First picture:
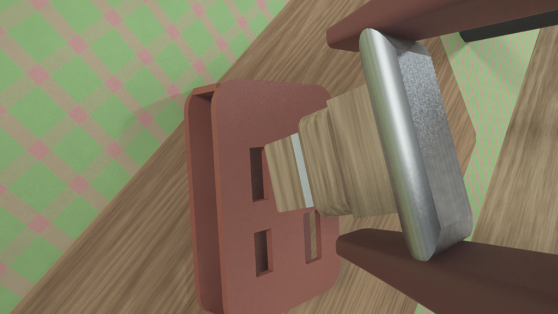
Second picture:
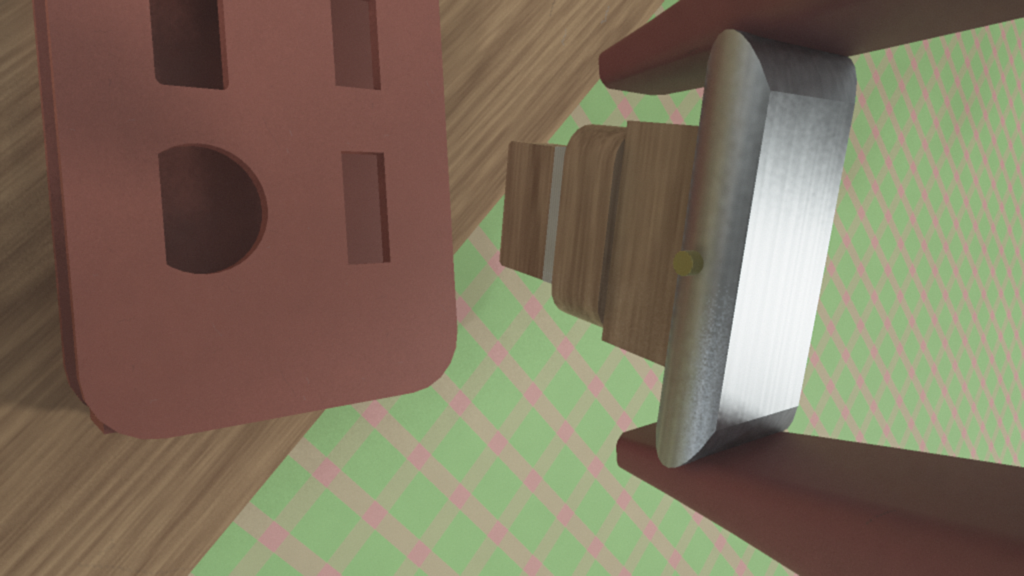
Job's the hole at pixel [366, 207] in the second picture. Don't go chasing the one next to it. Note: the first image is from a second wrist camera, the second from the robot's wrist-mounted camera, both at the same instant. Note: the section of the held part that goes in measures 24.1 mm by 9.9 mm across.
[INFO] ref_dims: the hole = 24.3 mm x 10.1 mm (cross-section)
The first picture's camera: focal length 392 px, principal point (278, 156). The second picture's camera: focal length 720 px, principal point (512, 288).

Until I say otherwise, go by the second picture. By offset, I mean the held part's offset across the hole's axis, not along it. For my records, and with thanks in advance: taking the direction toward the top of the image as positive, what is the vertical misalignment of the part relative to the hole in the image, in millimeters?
-4 mm

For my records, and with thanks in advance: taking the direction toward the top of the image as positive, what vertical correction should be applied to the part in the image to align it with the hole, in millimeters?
+4 mm

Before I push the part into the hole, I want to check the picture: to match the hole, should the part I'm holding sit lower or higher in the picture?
higher

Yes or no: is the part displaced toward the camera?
No

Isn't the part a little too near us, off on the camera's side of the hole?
No

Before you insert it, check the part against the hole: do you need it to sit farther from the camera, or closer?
Closer

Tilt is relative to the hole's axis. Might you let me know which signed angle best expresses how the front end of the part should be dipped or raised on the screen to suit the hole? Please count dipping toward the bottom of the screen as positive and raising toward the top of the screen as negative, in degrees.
+12.8°

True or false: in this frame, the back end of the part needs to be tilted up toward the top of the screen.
True
